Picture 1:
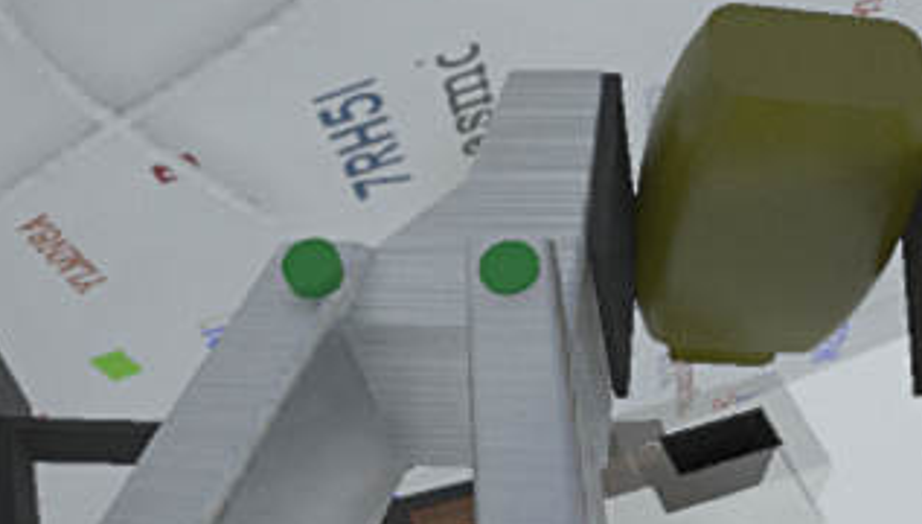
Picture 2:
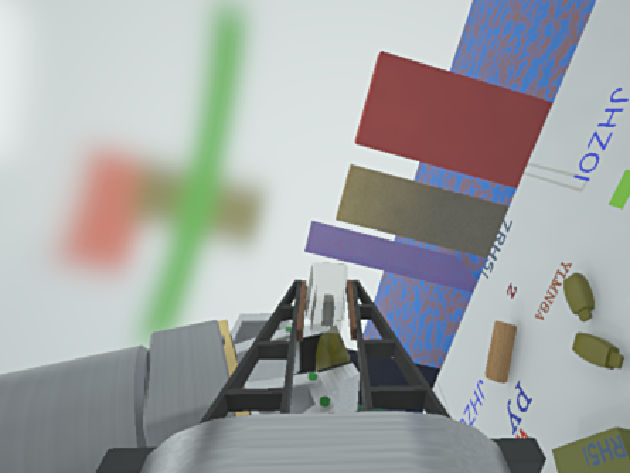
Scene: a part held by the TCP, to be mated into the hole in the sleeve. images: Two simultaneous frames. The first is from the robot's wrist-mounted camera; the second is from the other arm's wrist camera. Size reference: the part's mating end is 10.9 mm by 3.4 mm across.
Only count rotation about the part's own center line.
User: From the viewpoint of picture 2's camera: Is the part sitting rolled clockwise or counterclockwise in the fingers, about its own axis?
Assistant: Clockwise
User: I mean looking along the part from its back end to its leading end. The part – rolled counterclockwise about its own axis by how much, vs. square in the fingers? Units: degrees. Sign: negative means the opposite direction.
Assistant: 3.8
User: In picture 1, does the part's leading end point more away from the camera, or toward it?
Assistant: Away
